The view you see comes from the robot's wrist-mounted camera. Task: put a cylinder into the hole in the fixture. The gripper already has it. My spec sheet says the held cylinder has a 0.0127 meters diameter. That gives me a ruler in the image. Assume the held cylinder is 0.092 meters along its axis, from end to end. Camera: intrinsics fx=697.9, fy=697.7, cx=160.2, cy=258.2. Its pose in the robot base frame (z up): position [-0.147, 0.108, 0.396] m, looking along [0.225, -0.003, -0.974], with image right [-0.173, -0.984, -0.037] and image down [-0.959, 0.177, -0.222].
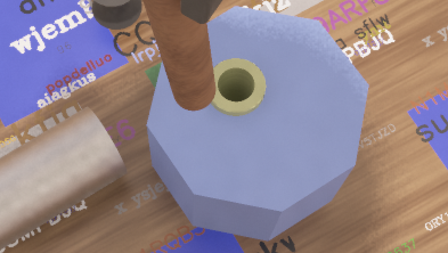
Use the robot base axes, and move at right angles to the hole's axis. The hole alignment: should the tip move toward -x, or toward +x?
+x

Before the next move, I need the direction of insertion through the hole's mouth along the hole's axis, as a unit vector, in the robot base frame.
[0.00, 0.00, -1.00]

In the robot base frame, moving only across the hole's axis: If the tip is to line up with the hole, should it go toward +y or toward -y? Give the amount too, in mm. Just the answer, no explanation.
-y, 20 mm

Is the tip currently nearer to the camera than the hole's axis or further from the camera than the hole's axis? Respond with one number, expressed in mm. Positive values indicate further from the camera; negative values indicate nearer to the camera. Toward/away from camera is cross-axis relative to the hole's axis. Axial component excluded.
-27

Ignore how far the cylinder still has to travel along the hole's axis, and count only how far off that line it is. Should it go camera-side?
No.

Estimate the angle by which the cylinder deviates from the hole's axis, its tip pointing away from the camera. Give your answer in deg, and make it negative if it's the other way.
7

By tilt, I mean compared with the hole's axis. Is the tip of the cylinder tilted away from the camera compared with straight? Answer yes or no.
yes

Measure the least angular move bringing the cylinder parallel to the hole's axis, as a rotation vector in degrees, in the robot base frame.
[6, 6, 0]

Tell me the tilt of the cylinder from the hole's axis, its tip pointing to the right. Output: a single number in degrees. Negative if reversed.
4

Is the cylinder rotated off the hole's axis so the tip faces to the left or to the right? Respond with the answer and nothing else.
right

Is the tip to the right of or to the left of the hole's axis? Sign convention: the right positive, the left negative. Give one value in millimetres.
-13

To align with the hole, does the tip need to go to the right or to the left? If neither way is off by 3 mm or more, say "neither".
right

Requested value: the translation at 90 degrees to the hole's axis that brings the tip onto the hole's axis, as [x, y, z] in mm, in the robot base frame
[22.0, -20.1, 0.0]
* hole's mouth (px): [236, 84]
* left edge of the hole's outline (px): [217, 83]
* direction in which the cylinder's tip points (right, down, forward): [0.13, 0.11, 0.99]

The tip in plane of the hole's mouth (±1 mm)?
no
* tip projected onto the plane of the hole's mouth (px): [193, 149]
